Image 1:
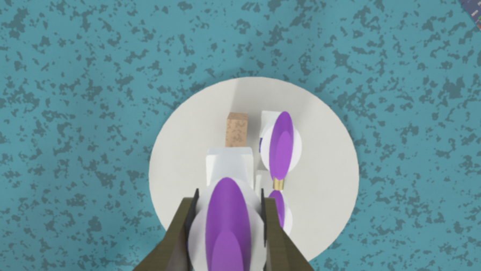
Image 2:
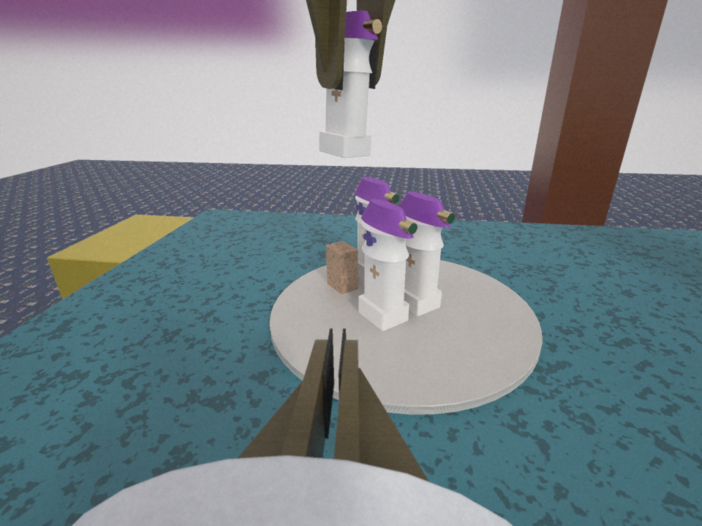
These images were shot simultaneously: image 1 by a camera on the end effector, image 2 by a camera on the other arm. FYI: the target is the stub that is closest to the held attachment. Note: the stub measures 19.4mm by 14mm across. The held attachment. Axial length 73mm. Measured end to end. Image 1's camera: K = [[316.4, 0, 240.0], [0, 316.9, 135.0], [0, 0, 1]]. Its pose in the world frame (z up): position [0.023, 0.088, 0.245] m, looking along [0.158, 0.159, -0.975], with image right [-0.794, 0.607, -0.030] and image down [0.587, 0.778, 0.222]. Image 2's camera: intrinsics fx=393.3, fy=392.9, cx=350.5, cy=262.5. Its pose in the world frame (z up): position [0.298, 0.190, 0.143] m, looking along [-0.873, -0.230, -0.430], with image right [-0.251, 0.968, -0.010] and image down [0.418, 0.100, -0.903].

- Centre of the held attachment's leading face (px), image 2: (344, 153)
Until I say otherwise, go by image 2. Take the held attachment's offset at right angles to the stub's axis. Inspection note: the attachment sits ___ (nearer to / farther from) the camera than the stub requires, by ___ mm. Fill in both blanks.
Nearer to, 4.0 mm
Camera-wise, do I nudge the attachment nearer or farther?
farther
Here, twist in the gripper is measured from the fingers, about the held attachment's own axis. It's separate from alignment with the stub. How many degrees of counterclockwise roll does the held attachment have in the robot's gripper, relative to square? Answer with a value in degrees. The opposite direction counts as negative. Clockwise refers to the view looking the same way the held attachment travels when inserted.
0
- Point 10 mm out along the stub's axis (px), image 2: (341, 233)
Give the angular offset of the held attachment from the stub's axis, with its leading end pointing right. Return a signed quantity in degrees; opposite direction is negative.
-3
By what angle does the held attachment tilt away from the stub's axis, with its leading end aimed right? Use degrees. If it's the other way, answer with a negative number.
-3
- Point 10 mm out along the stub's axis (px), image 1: (235, 137)
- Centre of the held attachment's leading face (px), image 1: (230, 172)
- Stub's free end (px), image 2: (341, 247)
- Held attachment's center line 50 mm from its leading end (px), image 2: (348, 61)
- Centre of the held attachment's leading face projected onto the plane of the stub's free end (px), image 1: (236, 141)
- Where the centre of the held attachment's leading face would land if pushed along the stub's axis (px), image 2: (345, 249)
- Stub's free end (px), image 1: (236, 133)
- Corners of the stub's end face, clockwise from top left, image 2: (325, 245), (342, 240), (357, 249), (340, 254)
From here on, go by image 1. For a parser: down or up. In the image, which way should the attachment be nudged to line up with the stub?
up
